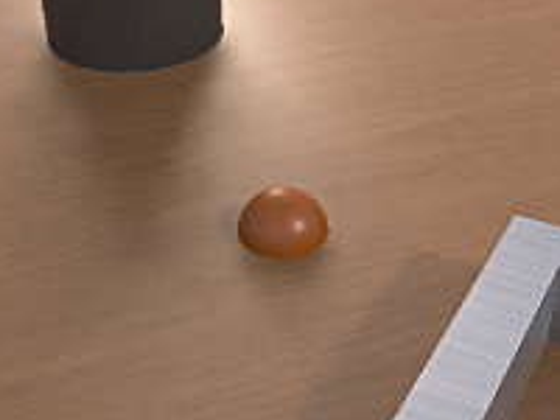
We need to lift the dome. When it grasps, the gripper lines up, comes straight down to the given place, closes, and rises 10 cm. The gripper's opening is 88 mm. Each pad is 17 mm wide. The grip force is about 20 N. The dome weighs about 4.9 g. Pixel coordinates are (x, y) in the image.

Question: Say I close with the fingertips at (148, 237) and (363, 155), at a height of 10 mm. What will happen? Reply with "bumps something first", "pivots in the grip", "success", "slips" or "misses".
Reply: slips
